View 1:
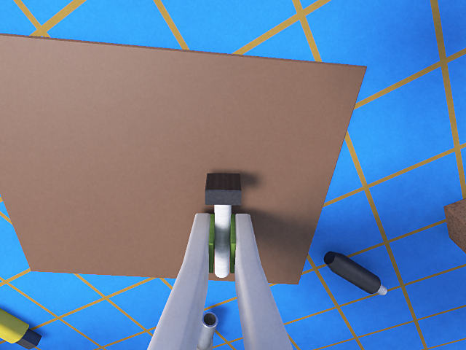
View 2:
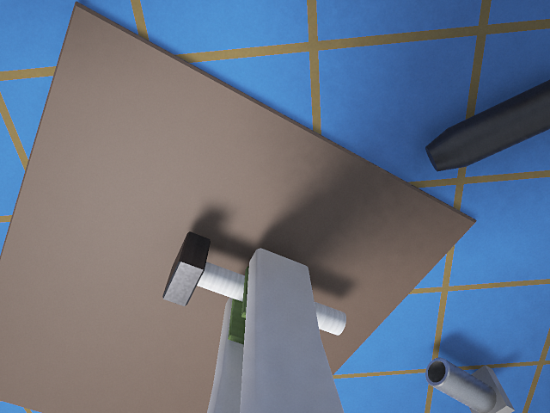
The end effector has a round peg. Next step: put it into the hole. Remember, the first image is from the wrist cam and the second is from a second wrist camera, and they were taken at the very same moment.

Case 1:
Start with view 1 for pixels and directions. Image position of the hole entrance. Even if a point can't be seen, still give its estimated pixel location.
[209, 319]
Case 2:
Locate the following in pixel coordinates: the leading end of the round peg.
[221, 271]
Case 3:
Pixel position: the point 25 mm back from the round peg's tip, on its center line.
[222, 235]
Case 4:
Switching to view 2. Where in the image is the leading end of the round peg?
[340, 323]
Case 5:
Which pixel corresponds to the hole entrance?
[436, 371]
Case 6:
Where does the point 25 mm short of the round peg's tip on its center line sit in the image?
[269, 297]
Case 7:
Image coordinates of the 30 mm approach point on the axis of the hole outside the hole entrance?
[374, 335]
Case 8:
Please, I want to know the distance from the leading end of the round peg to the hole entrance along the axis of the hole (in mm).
43.9
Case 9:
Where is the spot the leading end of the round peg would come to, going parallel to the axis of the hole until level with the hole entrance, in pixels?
[435, 377]
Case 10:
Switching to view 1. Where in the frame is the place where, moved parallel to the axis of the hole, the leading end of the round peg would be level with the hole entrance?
[207, 321]
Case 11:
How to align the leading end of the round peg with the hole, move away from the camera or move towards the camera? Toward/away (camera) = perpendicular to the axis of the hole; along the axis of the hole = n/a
Away
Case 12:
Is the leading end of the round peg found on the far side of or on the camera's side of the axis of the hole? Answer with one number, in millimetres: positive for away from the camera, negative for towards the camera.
-1.9
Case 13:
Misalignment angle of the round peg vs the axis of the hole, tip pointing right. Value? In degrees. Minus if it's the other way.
+11
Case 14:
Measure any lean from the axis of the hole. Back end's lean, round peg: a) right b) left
b
